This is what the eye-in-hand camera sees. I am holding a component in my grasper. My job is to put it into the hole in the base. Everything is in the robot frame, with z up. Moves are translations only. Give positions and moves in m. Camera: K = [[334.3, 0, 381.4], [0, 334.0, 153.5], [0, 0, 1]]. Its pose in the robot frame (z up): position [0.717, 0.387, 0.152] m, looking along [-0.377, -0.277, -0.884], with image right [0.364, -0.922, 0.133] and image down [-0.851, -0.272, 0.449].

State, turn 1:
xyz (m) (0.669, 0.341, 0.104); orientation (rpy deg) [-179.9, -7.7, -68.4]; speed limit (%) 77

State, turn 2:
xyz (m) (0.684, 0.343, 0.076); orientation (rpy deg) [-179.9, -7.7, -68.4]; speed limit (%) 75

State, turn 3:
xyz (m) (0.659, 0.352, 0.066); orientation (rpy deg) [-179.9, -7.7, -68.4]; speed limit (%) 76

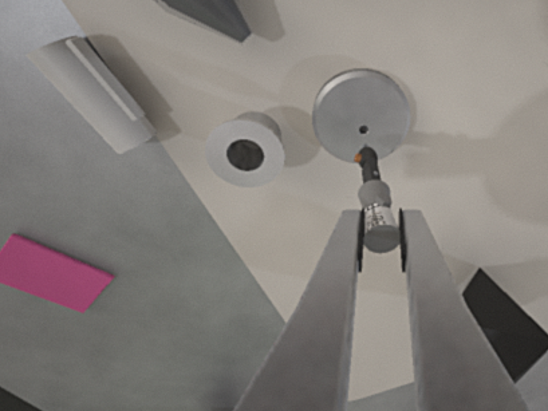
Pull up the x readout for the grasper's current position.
0.659
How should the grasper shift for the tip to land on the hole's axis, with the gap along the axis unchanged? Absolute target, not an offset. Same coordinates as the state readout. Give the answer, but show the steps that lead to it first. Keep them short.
Now at (0.659, 0.352, 0.066)
Move by (0.004, 0.001, 0.000)
x: 0.659 + 0.004 = 0.663
y: 0.352 + 0.001 = 0.353
z: 0.066 + 0.000 = 0.066
Answer: (0.663, 0.353, 0.066)
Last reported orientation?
[-179.9, -7.7, -68.4]
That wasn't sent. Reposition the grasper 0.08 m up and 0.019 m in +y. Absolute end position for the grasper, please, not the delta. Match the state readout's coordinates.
(0.659, 0.371, 0.146)
